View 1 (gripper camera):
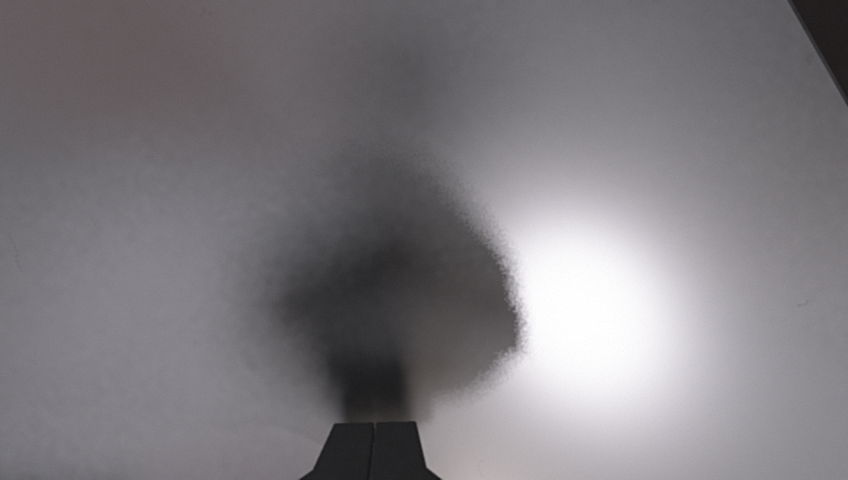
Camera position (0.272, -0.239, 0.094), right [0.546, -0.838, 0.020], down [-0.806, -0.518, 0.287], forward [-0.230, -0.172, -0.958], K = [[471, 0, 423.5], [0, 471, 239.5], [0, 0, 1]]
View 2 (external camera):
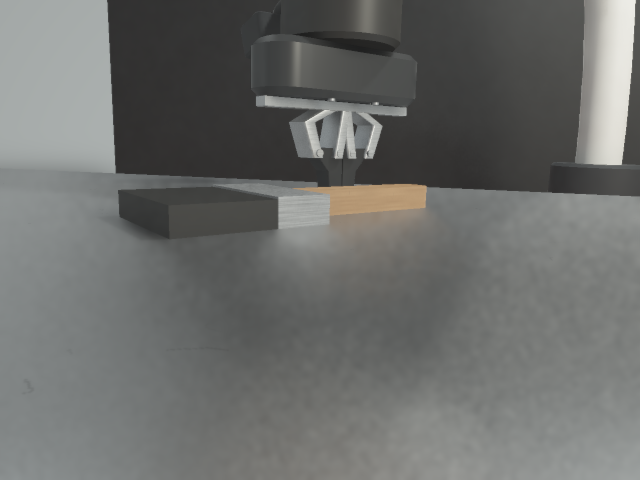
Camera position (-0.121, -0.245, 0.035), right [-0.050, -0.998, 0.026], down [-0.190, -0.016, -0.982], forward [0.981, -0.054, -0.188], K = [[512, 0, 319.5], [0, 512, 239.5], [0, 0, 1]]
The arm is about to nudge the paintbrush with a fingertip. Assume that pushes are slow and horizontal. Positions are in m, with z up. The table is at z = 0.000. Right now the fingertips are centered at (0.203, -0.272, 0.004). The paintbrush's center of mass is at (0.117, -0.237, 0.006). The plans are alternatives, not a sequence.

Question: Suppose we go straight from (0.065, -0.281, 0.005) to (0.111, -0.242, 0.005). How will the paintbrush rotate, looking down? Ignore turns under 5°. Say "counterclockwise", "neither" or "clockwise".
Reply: neither

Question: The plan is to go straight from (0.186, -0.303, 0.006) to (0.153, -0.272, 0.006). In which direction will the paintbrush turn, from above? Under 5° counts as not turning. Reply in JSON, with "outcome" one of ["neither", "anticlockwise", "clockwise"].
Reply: {"outcome": "neither"}

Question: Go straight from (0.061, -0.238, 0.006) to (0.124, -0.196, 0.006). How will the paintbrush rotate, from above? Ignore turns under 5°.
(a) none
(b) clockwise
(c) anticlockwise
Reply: b

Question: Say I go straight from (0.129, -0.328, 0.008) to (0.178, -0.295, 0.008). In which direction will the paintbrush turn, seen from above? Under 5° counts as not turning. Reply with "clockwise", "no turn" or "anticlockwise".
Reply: anticlockwise

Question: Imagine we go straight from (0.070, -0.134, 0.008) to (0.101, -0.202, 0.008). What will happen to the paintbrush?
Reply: It slides along with almost no turn.

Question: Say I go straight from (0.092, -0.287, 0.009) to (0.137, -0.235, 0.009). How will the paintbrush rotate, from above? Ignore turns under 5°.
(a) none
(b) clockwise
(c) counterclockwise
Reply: c
